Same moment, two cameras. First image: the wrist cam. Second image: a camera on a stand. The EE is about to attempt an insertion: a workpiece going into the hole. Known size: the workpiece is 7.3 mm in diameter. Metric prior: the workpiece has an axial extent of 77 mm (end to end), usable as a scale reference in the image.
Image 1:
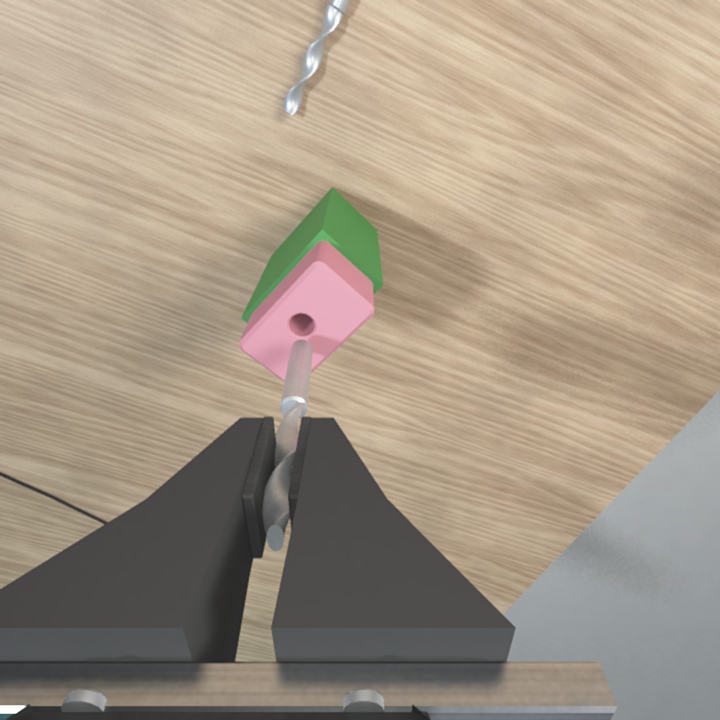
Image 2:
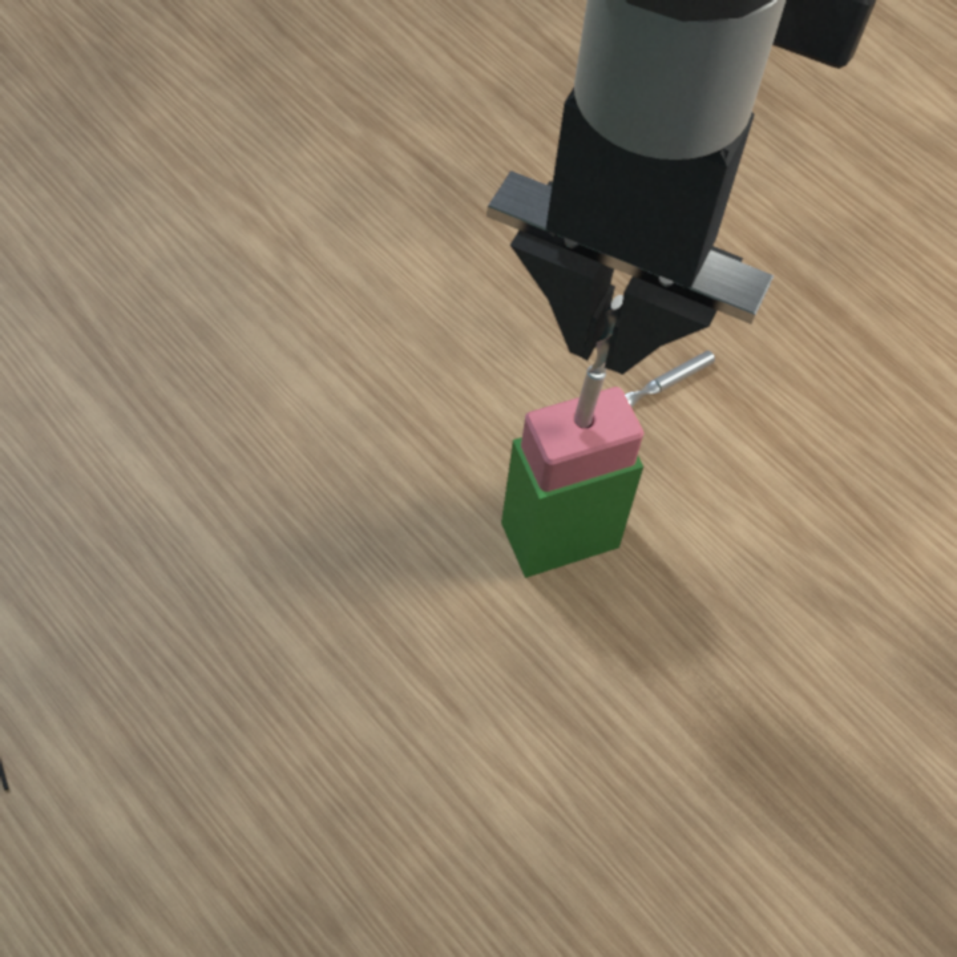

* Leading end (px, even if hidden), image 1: (302, 348)
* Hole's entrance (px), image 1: (301, 326)
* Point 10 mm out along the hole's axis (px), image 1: (298, 340)
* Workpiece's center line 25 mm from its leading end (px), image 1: (296, 389)
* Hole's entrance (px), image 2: (584, 419)
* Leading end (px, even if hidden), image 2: (582, 421)
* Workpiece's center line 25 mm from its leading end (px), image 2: (592, 385)
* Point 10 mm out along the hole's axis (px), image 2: (587, 405)
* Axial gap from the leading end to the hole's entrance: 6.0 mm
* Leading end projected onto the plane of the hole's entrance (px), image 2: (580, 429)
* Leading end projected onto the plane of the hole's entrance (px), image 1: (303, 339)
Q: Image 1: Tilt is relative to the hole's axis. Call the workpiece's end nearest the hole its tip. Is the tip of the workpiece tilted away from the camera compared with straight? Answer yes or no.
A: yes
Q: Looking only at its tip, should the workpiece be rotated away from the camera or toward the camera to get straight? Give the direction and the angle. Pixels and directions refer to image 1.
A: Toward the camera, 2°
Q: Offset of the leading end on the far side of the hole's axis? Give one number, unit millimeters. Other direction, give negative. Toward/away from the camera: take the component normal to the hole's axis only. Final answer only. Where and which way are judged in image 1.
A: +4.8
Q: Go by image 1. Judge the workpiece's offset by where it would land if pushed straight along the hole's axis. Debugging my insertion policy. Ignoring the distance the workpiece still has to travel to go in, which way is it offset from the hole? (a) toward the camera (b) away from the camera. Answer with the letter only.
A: b
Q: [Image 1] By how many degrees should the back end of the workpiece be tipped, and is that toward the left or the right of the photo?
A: 2°, toward the left.
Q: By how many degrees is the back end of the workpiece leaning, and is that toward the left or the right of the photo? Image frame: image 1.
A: 2°, toward the right.
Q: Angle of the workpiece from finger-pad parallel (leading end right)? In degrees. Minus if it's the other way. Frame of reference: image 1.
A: -2
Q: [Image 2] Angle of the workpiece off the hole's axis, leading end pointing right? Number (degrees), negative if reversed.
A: -2
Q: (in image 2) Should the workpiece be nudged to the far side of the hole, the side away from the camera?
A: Yes
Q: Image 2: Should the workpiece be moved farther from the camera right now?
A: Yes
